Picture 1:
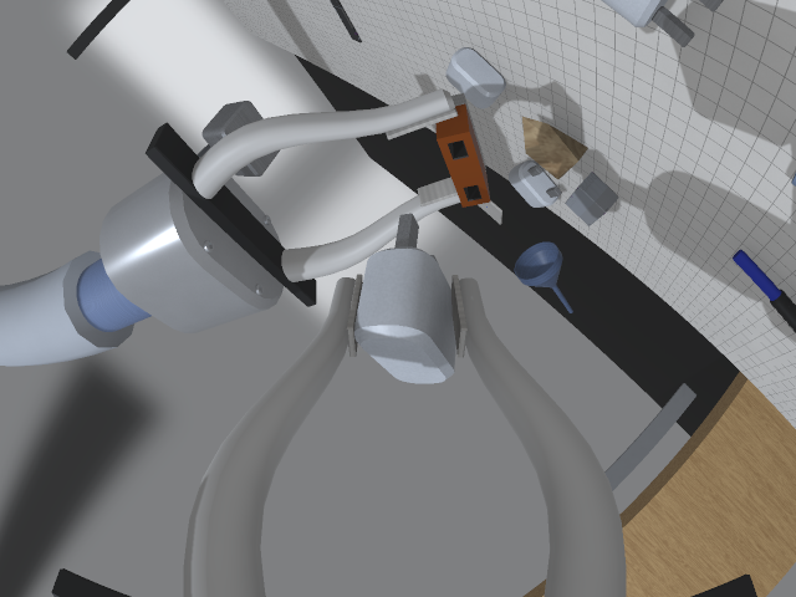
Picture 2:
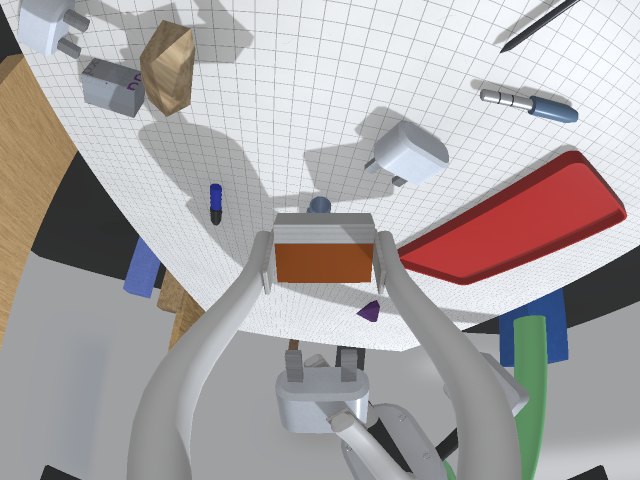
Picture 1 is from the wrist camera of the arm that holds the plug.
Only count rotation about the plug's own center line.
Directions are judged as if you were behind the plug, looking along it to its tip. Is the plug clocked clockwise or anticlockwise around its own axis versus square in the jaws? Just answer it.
Anticlockwise

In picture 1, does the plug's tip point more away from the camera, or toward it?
Away

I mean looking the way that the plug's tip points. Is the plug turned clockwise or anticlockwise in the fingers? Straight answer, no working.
Anticlockwise

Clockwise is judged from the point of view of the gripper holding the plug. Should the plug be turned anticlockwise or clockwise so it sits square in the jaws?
Clockwise

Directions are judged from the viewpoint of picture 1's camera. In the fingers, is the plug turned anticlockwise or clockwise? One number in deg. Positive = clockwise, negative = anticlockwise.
-20.3
